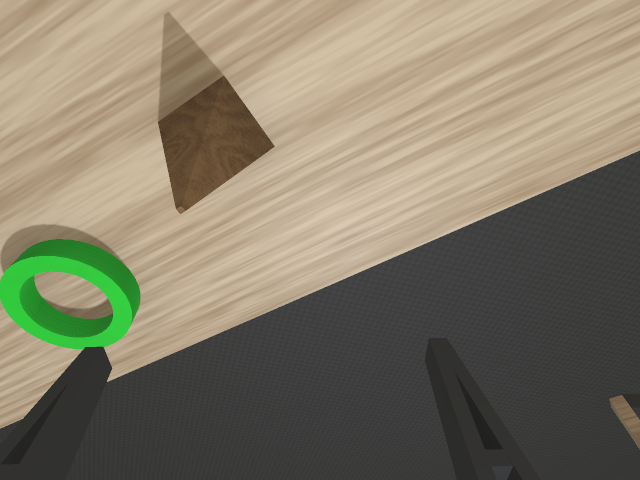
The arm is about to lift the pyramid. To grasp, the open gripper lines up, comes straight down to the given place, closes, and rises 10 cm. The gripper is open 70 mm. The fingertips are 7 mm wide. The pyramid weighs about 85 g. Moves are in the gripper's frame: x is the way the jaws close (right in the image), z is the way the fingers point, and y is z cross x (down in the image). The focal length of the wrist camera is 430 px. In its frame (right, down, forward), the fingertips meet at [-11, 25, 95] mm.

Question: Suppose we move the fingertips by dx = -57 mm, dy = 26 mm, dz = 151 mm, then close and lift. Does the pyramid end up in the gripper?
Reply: No.
